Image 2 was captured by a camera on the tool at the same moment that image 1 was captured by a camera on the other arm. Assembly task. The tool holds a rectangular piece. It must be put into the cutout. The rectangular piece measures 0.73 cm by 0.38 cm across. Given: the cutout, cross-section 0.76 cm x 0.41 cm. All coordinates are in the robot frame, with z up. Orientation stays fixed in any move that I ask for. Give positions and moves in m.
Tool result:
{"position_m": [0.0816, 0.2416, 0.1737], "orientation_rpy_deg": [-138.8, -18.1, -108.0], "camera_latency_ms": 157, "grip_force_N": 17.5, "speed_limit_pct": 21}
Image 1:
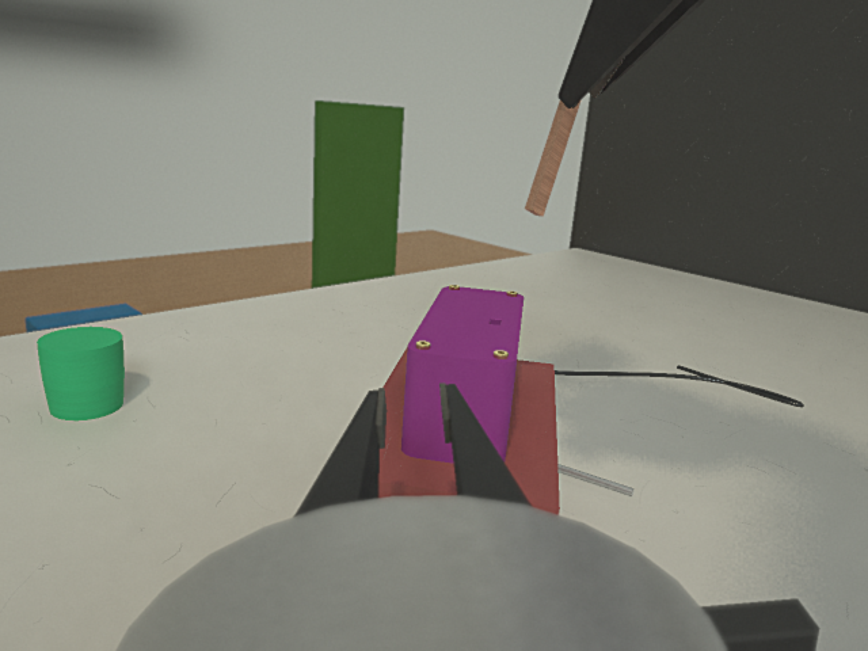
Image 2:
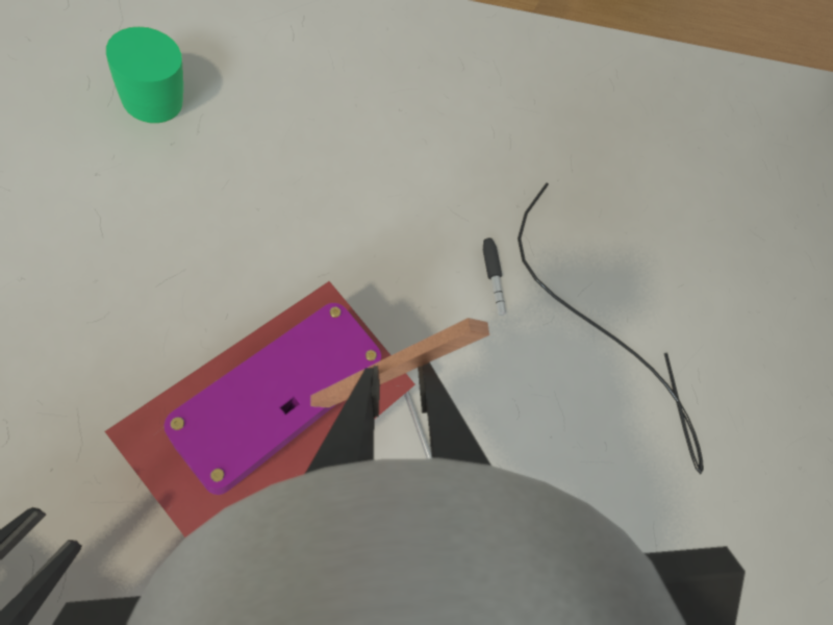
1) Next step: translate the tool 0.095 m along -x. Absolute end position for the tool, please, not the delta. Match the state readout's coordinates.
[-0.0134, 0.2416, 0.1737]
